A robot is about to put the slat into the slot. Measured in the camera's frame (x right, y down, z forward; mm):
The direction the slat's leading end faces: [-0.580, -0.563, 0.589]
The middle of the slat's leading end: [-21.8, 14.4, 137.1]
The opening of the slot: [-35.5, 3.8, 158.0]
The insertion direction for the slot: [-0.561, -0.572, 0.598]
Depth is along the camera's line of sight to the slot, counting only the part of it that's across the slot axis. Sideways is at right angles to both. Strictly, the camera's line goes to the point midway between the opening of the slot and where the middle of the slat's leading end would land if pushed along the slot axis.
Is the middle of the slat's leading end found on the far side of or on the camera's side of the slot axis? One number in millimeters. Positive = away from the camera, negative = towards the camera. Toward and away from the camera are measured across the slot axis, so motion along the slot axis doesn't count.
-6.8

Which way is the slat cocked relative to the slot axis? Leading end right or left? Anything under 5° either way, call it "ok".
ok

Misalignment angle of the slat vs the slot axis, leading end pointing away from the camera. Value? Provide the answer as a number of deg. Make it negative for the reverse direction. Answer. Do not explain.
0
